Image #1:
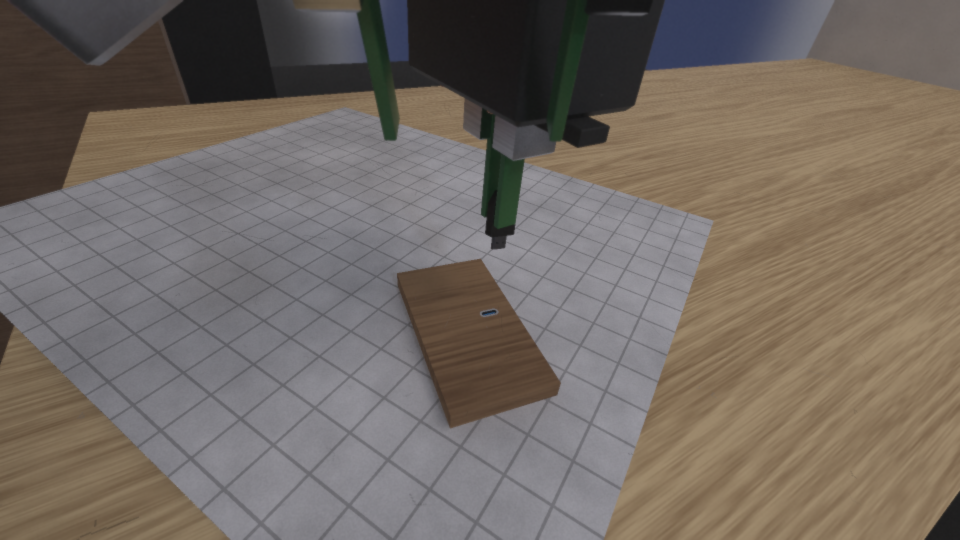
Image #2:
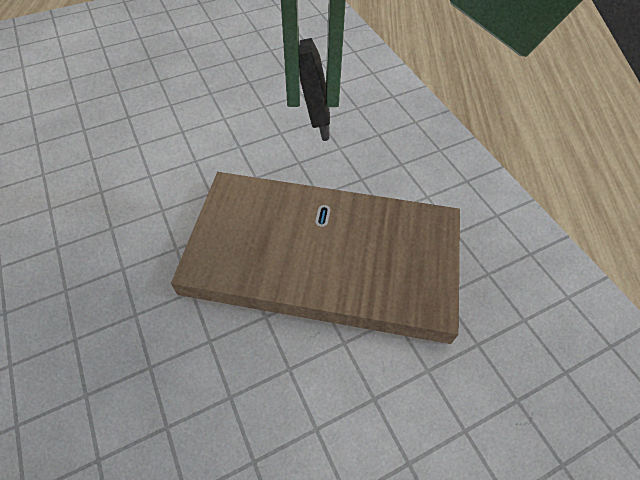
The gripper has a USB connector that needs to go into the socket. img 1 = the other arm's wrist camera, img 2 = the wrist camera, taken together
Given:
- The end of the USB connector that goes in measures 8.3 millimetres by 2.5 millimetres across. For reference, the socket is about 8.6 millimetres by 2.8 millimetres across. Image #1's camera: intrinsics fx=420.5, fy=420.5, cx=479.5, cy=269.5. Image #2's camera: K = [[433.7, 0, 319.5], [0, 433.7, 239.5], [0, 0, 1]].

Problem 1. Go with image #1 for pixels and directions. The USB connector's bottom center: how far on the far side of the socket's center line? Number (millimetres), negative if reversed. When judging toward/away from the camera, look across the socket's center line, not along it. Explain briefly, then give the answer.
Image #1: bottom at x=497, y=248, socket at x=489, y=312
Image #2: bottom at x=325, y=133, socket at x=323, y=215
Let g be the gap along the axis, d the offset away from image #1's camera, and s the offset to the right in image #1
s ≈ 0.6 mm
In image #1 it looks 31.7 mm out along the axis: 0.73 g + 0.68 d = 31.7
In image #2 it looks 0.0 mm across the axis (right is positive): -0.81 d + 0.59 s = 0.0
Solving: g = 43.0 mm, d = 0.4 mm
So: 0.4
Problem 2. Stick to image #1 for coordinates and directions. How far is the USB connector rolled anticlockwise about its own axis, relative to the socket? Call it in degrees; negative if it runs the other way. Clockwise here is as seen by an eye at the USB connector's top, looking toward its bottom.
11
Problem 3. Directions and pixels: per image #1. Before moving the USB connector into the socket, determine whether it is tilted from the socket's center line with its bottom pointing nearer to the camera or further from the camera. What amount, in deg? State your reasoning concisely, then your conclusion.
If it were straight, the USB connector would be seen about 56° from end-on
It's seen about 72° from end-on
Its top leans 72 - 56 = 16° further from the camera, so its bottom points nearer to the camera
So: Nearer, 16°
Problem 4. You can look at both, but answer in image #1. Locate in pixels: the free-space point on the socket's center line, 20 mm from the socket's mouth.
x=492, y=284
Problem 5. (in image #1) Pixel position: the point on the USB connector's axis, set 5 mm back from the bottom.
x=499, y=238
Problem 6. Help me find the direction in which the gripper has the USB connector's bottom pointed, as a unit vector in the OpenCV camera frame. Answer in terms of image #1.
[-0.10, 0.93, 0.36]
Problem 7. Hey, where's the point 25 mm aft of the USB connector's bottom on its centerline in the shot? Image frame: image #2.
x=308, y=58
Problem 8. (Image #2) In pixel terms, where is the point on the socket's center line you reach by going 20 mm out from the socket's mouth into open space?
x=324, y=183
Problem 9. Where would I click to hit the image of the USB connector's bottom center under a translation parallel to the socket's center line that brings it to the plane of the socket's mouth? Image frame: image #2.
x=323, y=214
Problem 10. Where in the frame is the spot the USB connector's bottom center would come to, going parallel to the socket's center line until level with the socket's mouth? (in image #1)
x=490, y=312
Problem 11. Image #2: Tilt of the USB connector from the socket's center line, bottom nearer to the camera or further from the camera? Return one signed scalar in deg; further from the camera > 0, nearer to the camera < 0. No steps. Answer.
-10
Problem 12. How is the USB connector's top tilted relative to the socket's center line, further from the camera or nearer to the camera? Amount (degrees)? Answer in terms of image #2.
Further, 10°
